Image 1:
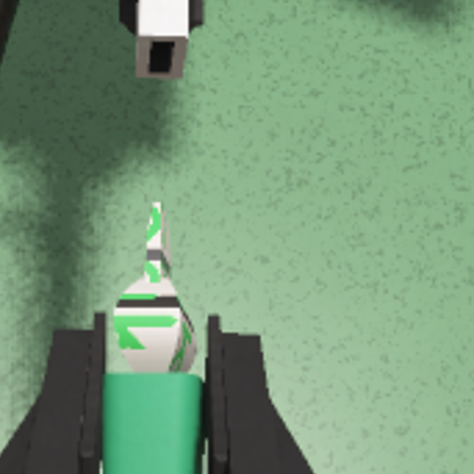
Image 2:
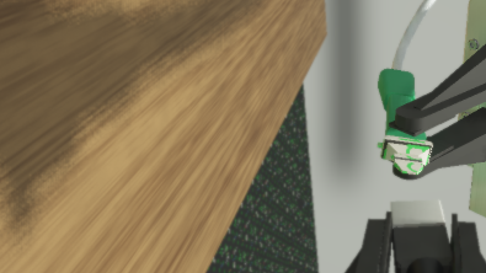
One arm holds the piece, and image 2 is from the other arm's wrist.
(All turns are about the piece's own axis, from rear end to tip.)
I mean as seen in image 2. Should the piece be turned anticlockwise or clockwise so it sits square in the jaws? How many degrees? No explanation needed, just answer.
anticlockwise, 8°
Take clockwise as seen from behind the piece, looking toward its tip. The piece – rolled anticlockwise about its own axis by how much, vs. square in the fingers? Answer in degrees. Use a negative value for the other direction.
+8
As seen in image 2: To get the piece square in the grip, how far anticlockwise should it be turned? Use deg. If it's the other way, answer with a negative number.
+8
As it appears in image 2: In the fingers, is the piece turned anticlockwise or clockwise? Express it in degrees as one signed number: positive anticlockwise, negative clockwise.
-8
